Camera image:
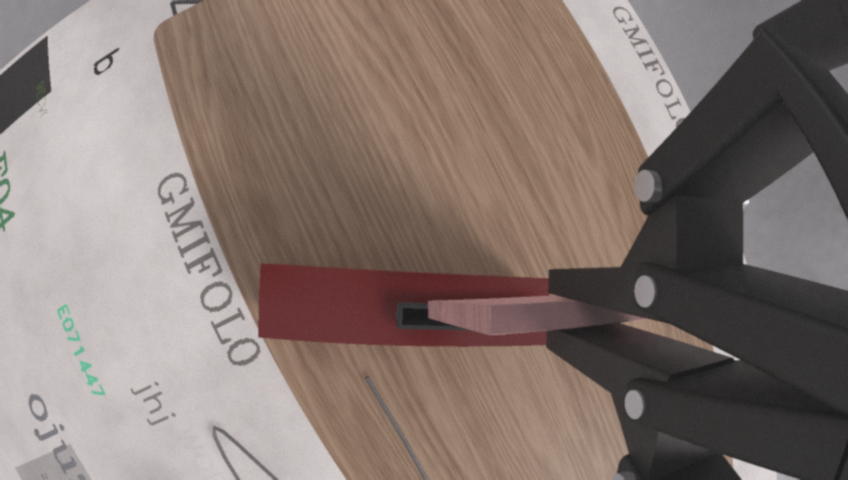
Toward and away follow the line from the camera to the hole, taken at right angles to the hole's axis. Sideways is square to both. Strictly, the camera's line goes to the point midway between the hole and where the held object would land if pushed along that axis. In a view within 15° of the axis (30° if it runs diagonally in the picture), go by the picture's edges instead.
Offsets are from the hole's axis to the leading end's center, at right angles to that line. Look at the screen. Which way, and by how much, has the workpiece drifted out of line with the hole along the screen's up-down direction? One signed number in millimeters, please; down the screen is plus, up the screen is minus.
-7.1 mm
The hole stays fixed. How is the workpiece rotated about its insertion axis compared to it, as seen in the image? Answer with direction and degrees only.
counterclockwise 4 degrees
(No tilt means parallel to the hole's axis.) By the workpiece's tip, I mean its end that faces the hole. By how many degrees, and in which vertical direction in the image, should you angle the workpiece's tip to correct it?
4° up
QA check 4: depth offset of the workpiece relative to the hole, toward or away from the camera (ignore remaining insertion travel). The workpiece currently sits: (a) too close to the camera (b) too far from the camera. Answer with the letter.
b
